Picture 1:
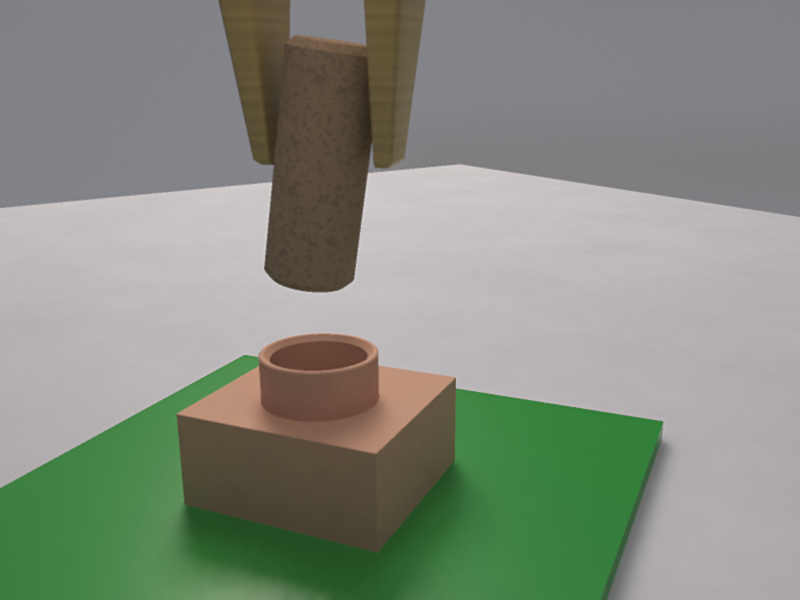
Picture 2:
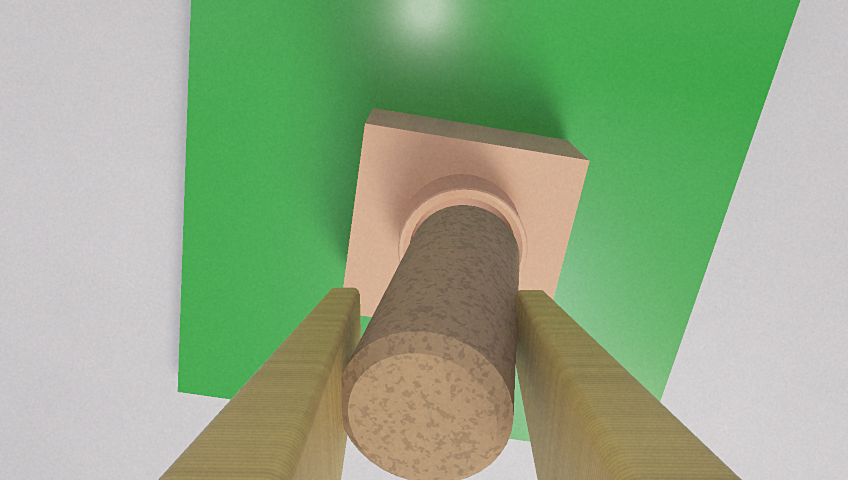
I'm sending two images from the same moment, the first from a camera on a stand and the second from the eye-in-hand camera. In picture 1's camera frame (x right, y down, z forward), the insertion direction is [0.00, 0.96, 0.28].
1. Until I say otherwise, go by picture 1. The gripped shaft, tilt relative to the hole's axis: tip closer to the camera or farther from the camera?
Farther
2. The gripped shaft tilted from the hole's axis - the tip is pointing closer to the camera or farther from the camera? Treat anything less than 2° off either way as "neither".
Farther
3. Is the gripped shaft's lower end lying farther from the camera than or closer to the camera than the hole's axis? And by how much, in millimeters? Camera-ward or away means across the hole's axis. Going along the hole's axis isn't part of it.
7.8 mm closer
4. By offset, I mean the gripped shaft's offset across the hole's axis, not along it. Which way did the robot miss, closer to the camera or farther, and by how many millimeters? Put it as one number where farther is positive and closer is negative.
-7.8 mm
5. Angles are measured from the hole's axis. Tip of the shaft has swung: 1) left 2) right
1
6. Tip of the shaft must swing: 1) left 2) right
2
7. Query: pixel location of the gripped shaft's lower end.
(308, 279)
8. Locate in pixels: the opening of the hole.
(318, 351)
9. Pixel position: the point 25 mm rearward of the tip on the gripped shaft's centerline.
(319, 185)
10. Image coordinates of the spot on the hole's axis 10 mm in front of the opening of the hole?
(317, 316)
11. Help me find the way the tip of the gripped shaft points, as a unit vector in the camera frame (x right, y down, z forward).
[-0.14, 0.94, 0.32]
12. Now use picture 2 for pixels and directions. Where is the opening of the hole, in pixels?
(462, 251)
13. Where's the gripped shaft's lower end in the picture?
(465, 254)
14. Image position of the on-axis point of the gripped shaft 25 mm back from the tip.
(452, 303)
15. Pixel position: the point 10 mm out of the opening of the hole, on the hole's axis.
(465, 266)
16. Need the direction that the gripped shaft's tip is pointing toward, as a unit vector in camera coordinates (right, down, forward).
[0.16, -0.34, 0.93]
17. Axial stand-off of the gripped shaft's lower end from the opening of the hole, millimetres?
22.5 mm
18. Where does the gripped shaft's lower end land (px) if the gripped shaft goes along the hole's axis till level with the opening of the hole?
(459, 221)
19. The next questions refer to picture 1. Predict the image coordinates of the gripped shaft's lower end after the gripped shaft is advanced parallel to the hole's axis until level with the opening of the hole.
(311, 361)
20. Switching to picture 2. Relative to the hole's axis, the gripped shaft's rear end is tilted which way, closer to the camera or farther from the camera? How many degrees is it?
2° closer
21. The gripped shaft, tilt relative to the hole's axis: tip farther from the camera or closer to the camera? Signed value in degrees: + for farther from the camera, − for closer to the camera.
2
